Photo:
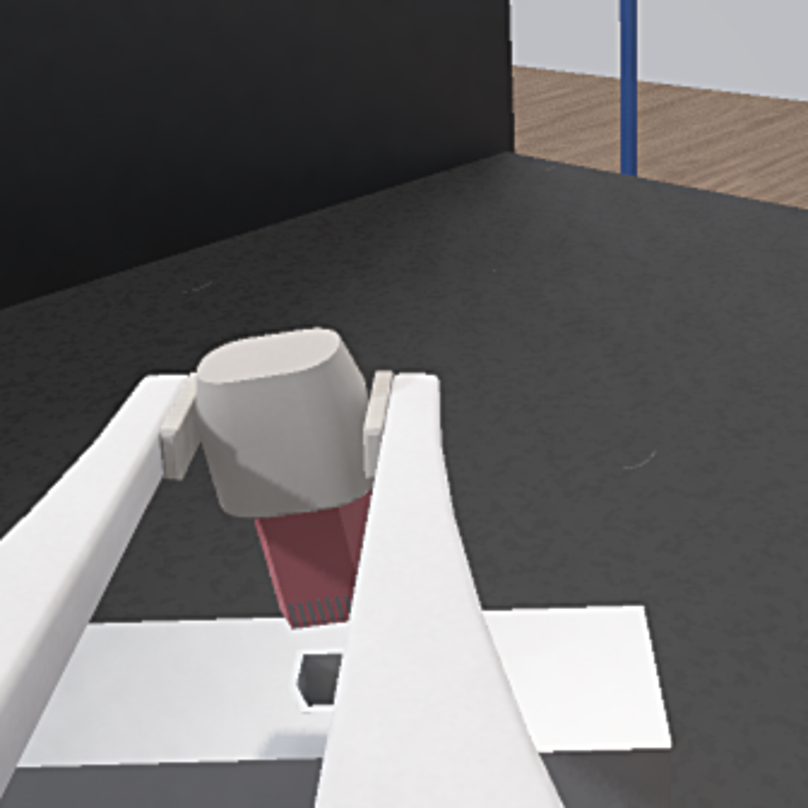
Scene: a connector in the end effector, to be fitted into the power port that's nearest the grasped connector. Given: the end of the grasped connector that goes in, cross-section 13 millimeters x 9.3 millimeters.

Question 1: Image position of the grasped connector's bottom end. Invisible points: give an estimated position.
(334, 599)

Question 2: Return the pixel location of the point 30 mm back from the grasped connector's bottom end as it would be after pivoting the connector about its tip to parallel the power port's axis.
(313, 375)

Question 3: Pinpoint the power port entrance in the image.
(349, 678)

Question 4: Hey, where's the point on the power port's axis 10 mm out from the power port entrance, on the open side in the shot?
(343, 613)

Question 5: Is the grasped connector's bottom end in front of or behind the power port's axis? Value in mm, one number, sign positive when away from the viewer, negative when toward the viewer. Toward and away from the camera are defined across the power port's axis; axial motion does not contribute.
-3.9

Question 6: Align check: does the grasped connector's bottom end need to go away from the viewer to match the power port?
yes

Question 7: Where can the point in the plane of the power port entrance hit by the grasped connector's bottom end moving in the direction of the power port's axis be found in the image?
(344, 700)

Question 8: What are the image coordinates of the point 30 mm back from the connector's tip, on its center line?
(276, 385)

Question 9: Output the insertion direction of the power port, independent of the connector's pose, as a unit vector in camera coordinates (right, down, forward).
[0.04, 0.95, 0.31]

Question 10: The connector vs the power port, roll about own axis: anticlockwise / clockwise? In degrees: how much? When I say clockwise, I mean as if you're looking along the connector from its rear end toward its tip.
0°

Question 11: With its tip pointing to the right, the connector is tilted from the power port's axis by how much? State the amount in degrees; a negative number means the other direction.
8

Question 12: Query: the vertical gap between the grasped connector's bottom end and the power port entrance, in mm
14.9 mm

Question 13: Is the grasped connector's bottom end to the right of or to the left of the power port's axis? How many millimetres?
left, 0.9 mm

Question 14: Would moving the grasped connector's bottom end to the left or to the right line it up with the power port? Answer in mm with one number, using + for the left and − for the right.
-0.9

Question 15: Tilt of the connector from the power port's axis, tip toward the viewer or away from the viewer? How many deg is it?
away, 2°

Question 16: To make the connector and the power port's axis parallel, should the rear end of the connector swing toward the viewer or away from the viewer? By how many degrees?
away, 2°
